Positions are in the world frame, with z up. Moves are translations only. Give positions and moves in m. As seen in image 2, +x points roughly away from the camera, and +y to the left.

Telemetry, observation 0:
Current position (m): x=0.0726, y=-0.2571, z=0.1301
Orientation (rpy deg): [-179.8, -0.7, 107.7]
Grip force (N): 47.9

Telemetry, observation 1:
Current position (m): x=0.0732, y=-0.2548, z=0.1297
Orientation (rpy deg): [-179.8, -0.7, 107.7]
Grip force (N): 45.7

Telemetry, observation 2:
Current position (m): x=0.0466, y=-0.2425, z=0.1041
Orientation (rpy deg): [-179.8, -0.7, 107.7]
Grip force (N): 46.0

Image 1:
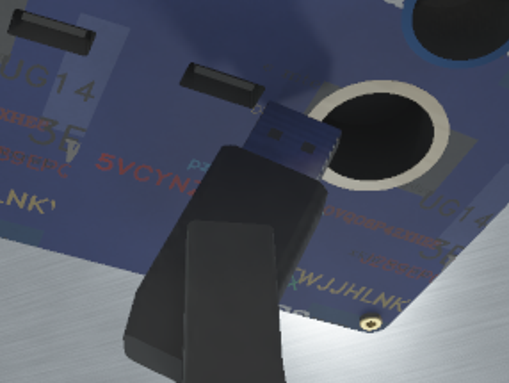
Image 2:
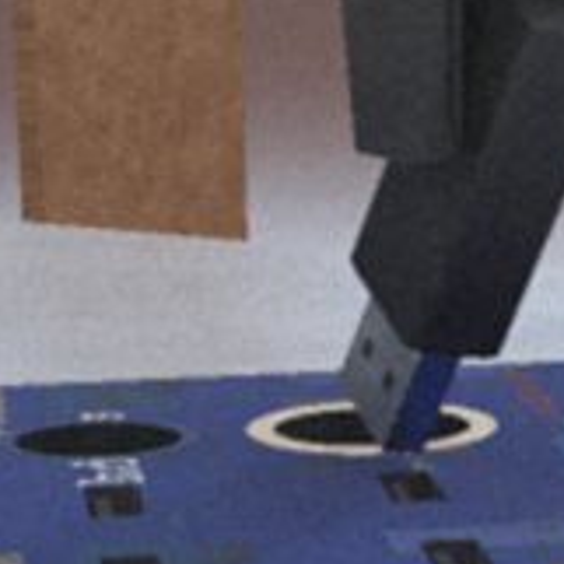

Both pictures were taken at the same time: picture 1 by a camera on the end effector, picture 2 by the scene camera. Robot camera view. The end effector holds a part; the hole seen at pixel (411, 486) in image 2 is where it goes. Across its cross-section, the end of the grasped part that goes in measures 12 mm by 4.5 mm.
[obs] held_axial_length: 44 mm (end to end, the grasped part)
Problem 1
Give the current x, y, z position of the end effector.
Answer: x=0.0466, y=-0.2425, z=0.1041

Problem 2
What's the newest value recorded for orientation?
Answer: [-179.8, -0.7, 107.7]

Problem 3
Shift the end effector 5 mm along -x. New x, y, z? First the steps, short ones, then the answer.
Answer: Now at x=0.0466, y=-0.2425, z=0.1041
Move by x=-0.0050, y=0.0000, z=0.0000
x: 0.0466 - 0.0050 = 0.0416
y: -0.2425 + 0.0000 = -0.2425
z: 0.1041 + 0.0000 = 0.1041
Answer: x=0.0416, y=-0.2425, z=0.1041
